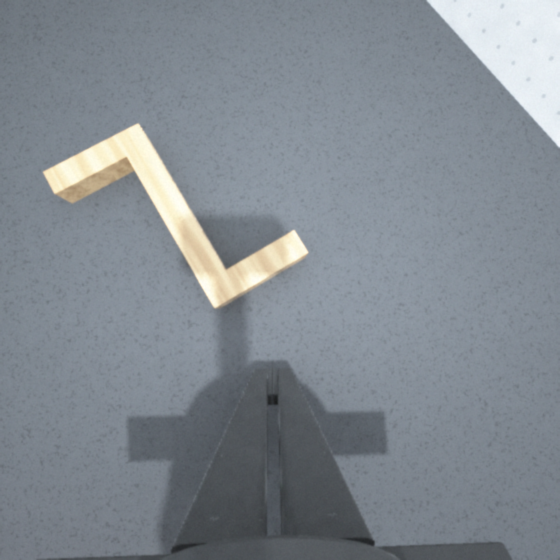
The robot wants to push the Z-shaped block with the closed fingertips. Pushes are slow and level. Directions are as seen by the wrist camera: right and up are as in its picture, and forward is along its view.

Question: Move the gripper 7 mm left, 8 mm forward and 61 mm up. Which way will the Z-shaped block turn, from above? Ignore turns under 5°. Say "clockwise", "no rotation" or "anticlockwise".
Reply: anticlockwise
